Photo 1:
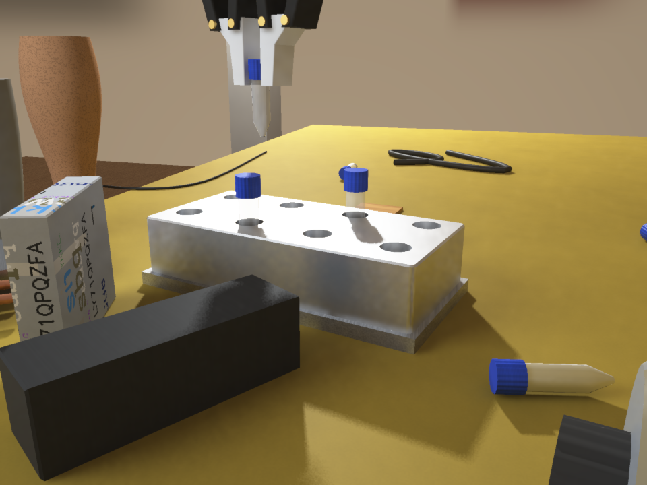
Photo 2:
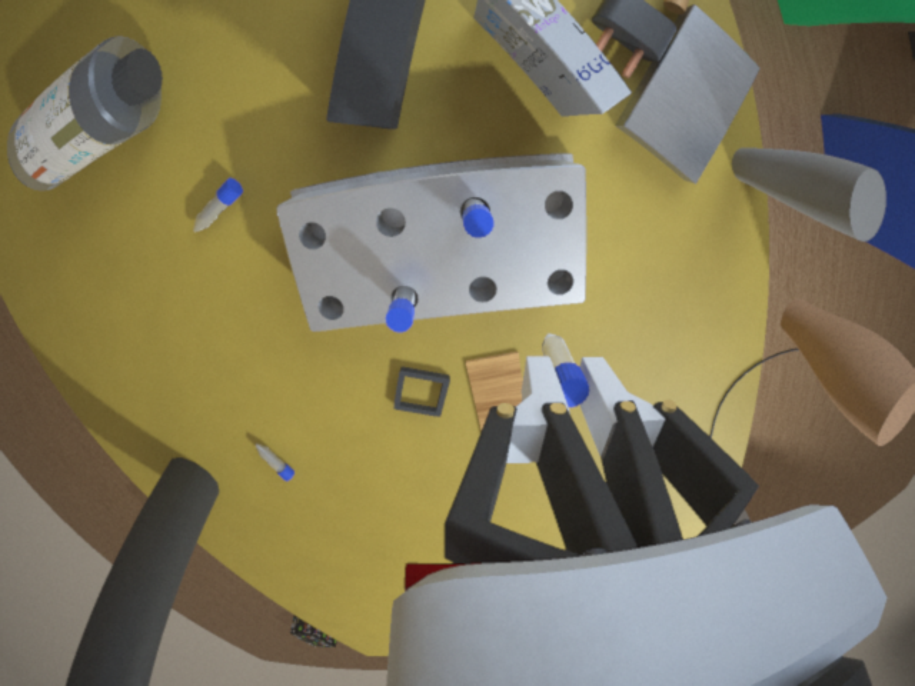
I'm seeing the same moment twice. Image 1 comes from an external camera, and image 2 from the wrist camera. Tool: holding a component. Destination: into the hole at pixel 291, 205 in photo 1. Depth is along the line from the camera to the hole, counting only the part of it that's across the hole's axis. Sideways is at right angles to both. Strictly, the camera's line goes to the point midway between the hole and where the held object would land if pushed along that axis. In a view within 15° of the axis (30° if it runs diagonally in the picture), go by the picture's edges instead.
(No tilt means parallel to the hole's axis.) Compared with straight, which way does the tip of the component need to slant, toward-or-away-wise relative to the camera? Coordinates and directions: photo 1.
Toward the camera
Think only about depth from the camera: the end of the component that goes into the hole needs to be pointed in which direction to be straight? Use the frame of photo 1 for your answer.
Toward the camera
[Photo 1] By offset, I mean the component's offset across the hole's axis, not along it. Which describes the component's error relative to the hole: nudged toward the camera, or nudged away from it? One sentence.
It's nudged away from the camera.
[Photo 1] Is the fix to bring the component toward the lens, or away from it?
Toward the lens, 21.6 mm.
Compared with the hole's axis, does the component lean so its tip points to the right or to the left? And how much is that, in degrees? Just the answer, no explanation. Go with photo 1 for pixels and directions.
Right, 0.5 degrees
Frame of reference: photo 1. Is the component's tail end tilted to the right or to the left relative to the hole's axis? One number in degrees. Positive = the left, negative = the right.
+0.5
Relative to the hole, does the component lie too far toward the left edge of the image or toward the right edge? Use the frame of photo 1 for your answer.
It lies too far toward the left edge.
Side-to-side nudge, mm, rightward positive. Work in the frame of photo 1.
15.2 mm
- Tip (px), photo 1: [262, 136]
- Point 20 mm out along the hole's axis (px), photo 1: [291, 168]
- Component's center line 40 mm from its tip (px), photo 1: [259, 61]
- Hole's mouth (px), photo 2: [483, 289]
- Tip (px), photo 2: [549, 336]
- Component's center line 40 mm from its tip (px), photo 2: [571, 391]
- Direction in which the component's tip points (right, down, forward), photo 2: [0.02, -0.48, 0.88]
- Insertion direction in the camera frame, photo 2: [0.00, -0.51, 0.86]
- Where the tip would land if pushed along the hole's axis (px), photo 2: [534, 302]
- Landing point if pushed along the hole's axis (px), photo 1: [264, 196]
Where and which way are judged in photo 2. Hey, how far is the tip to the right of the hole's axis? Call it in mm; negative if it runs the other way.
+21.9
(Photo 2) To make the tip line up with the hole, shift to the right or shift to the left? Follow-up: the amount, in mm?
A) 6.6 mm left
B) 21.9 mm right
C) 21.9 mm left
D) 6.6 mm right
C
